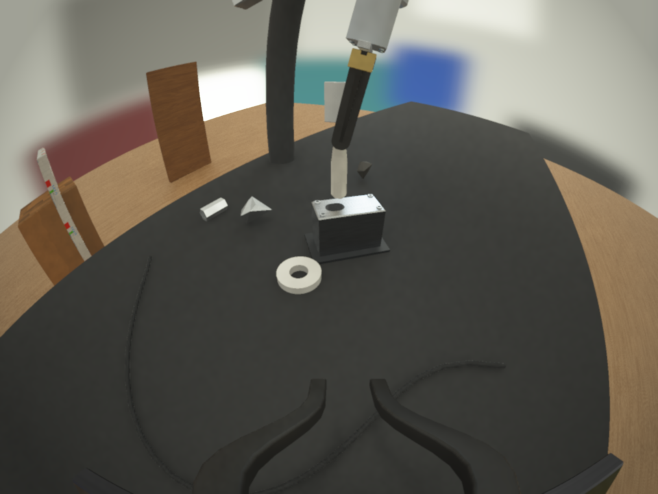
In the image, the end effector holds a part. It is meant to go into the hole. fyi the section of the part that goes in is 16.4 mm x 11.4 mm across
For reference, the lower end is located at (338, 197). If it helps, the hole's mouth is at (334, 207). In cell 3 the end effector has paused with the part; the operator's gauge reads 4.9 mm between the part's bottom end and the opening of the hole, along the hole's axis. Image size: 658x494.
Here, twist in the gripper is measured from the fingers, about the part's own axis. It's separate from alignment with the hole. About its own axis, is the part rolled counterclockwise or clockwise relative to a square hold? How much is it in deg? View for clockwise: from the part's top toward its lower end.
Unclear from this view: probably between 21.0° clockwise and 8.0° counterclockwise. A closer look or another angle would help.
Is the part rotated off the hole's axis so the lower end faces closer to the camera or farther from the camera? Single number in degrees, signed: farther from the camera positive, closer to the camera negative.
-1.2
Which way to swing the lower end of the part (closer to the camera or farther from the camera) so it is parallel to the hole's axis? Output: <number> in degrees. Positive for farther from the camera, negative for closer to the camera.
1.2
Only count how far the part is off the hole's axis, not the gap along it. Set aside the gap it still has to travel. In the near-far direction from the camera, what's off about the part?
It's too far from the camera.
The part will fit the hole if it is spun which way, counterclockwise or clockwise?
counterclockwise
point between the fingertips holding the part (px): (339, 147)
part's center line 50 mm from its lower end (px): (339, 153)
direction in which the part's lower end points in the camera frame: [-0.01, 0.79, 0.62]
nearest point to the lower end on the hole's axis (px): (334, 203)
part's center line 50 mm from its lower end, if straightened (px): (339, 153)
